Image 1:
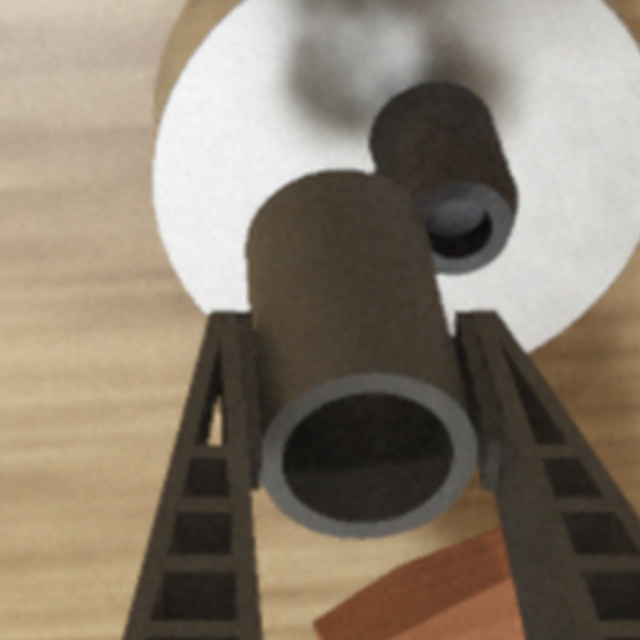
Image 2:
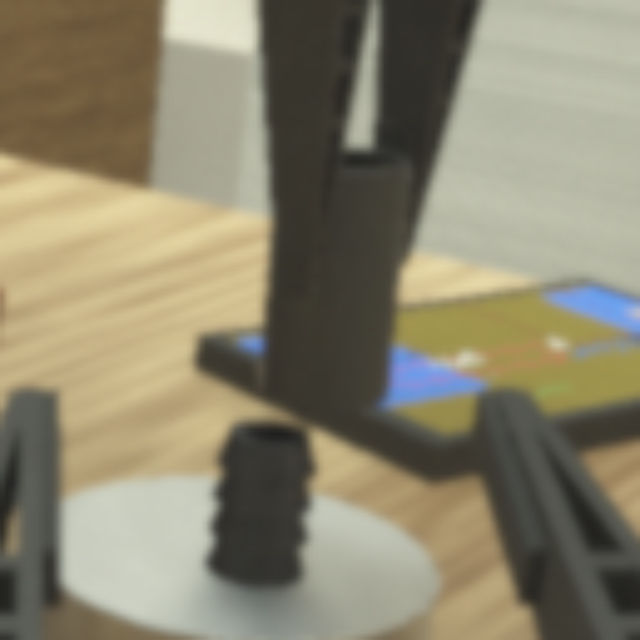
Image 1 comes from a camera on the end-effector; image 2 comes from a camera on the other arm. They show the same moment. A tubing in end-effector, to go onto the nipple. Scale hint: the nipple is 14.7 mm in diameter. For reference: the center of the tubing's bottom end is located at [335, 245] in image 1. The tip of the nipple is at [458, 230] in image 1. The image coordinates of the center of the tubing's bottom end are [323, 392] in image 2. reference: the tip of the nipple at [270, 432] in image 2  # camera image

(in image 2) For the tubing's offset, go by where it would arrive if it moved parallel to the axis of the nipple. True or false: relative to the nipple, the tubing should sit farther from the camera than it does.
False

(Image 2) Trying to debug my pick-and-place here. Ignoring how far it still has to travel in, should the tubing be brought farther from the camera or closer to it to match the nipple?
Closer
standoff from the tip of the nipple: 0.0031 m
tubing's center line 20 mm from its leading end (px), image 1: [352, 361]

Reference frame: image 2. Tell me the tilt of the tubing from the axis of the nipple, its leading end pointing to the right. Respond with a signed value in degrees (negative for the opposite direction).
2

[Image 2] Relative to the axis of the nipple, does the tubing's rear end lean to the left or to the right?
left
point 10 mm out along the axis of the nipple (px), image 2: [277, 365]
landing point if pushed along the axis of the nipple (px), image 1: [332, 230]
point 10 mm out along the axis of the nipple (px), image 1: [472, 280]
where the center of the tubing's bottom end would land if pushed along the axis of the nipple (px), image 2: [320, 412]

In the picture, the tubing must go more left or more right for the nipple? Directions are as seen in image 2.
More left

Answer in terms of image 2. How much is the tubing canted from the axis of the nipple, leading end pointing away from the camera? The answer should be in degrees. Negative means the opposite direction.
-1
